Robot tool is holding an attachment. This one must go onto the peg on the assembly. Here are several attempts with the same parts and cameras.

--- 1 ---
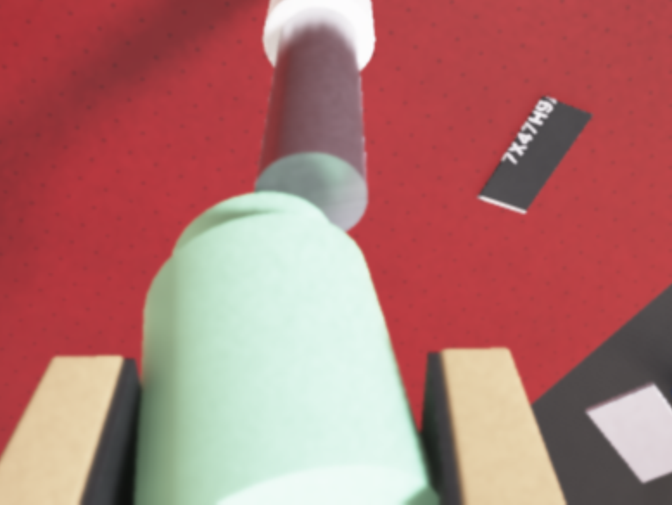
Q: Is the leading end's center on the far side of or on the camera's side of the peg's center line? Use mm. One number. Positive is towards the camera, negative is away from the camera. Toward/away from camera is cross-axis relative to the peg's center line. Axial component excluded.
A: -4.5
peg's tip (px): [310, 198]
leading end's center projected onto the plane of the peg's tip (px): [260, 215]

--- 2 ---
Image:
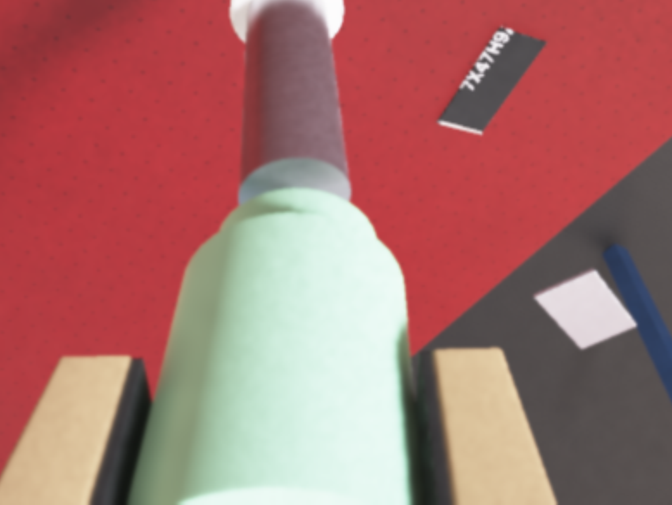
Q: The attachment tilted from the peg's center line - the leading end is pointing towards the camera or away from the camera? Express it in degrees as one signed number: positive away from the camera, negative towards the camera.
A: +6.9
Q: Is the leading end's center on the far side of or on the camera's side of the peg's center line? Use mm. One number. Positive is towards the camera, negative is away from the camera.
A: -0.3
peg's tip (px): [294, 196]
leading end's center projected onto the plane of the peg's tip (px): [294, 197]

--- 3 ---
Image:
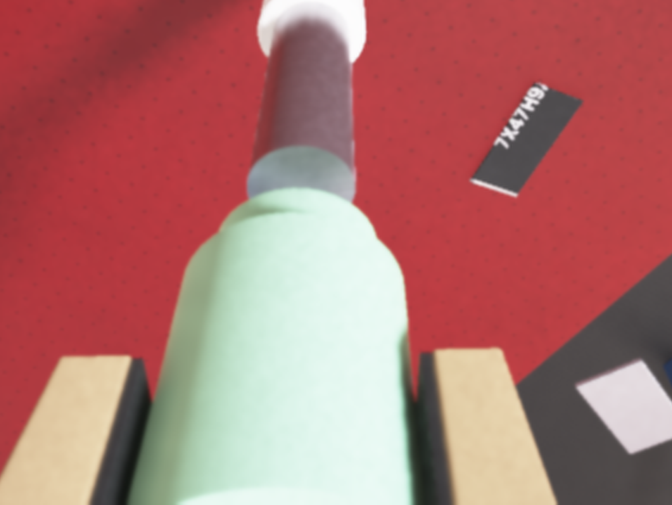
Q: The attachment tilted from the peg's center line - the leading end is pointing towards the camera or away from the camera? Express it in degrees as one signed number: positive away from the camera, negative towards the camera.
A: 0.0
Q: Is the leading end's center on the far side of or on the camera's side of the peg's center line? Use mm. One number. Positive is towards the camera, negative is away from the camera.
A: 0.0
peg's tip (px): [301, 188]
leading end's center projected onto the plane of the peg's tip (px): [301, 188]

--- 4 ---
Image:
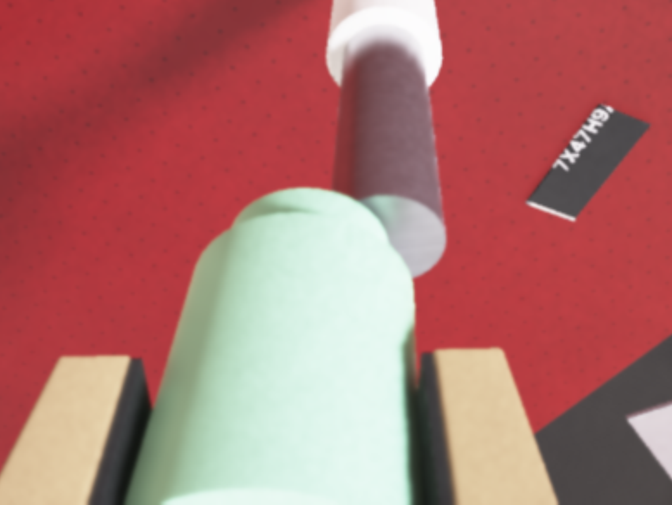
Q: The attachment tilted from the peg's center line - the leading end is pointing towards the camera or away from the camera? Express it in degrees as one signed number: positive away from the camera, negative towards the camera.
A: 0.0
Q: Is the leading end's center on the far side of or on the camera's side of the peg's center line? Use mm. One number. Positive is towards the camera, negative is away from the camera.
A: -0.8
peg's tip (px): [385, 240]
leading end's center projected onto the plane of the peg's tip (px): [309, 240]

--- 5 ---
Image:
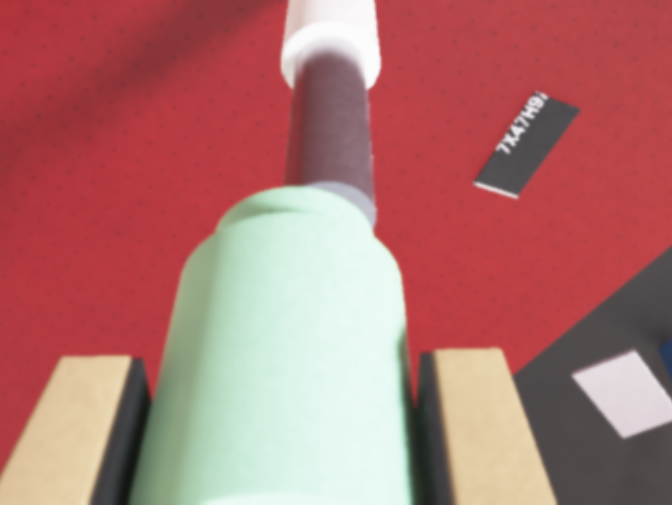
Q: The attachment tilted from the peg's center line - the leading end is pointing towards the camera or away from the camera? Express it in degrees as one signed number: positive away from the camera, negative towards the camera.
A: +0.1
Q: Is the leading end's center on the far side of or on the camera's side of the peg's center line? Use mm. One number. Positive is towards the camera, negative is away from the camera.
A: +16.2
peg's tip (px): [327, 218]
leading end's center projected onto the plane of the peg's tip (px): [300, 153]

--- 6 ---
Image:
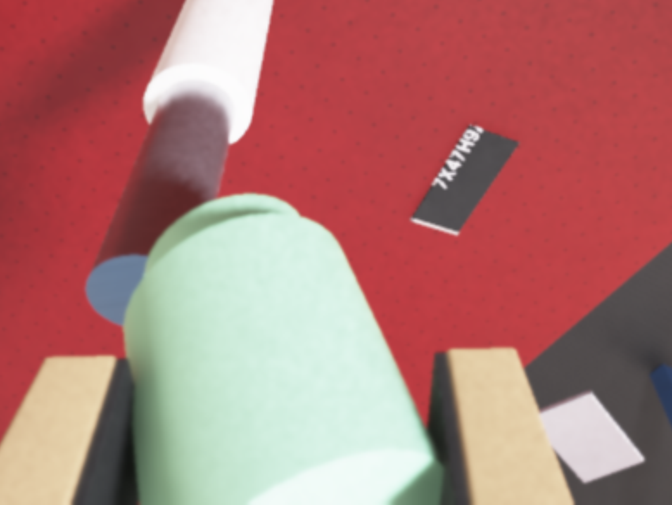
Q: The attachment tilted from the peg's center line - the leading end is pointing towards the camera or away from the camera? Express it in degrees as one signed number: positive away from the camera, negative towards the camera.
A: +6.5
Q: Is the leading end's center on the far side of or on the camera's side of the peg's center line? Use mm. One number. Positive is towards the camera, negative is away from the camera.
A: +21.2
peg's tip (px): [140, 293]
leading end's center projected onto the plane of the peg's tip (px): [235, 219]
